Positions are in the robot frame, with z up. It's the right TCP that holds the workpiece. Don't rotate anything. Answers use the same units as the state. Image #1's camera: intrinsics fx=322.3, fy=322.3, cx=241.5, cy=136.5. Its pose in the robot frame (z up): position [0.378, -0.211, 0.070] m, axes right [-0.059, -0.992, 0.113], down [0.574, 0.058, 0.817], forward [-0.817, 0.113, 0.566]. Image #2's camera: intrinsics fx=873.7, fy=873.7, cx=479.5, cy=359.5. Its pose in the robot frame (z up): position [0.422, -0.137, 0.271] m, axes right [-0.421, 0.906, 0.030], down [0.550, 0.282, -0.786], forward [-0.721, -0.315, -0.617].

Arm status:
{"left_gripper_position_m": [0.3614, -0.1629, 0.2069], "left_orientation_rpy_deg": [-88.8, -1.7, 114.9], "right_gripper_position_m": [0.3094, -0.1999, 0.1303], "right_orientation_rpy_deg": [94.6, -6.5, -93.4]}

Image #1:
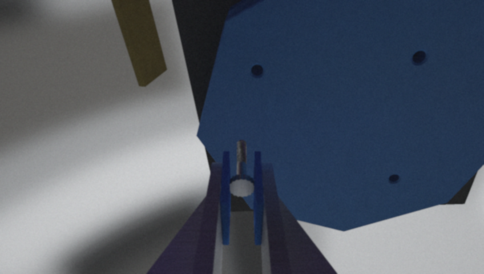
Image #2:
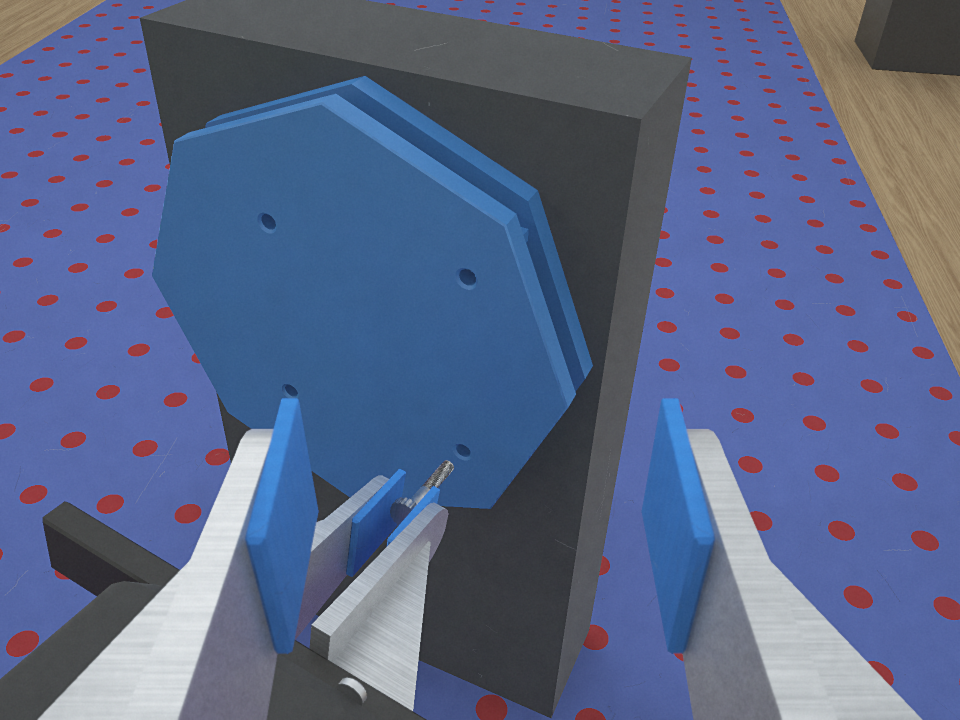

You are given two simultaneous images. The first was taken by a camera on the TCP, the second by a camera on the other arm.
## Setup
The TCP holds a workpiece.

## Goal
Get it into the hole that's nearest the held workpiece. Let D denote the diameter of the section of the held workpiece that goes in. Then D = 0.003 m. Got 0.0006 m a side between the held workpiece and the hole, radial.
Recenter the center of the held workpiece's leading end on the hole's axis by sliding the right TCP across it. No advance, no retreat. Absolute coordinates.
[0.3094, -0.2057, 0.1148]
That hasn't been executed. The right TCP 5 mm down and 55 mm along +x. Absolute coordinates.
[0.3644, -0.1999, 0.1253]
